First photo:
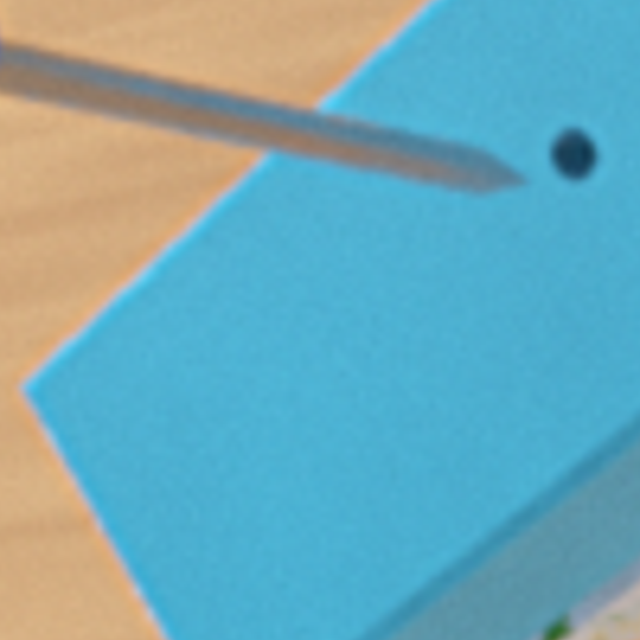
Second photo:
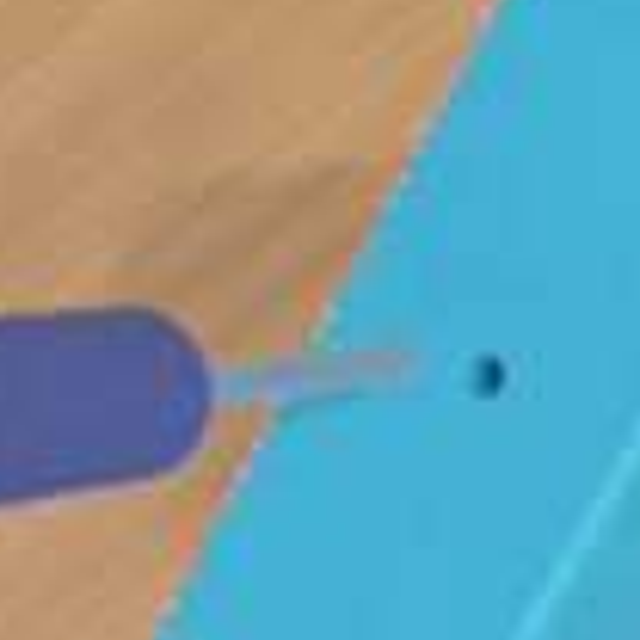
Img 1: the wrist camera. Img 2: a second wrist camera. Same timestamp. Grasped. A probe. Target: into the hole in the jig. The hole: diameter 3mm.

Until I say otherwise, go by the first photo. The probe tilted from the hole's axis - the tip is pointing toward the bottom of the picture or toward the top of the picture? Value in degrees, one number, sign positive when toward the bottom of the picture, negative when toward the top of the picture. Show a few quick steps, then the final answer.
Tip at (525, 182)
30 mm back along its center line: (113, 91)
If it were straight, that would be at (190, 223)
The difference has a component of 141.5 px toward the top of the picture
At about 21.44 px/mm, that's 141.5 / 21.44 = 6.6 mm
Its rear end leans asin(6.6 / 30) = 13° that way, so its tip points toward the bottom of the picture
=> 13

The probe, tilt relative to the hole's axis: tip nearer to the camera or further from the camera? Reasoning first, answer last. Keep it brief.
Tip at (525, 182)
30 mm back along its center line: (113, 91)
If it were straight, that would be at (190, 223)
The difference has a component of 74.8 px further from the camera
At about 16.88 px/mm, that's 74.8 / 16.88 = 4.4 mm
Its rear end leans asin(4.4 / 30) = 8° that way, so its tip points nearer to the camera
=> nearer
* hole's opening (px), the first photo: (573, 154)
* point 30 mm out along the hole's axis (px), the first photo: (258, 190)
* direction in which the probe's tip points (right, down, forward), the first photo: [0.74, 0.20, 0.64]
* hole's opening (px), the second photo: (485, 376)
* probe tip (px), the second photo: (421, 356)
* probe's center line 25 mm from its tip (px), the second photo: (262, 376)
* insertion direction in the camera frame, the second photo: [0.49, 0.03, 0.87]
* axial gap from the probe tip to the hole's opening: 6.2 mm
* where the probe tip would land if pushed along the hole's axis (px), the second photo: (474, 364)
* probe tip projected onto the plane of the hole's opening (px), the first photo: (583, 175)

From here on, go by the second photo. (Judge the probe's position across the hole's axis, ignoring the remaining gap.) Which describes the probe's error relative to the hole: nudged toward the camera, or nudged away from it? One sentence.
It's nudged away from the camera.

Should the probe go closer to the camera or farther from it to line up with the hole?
Closer
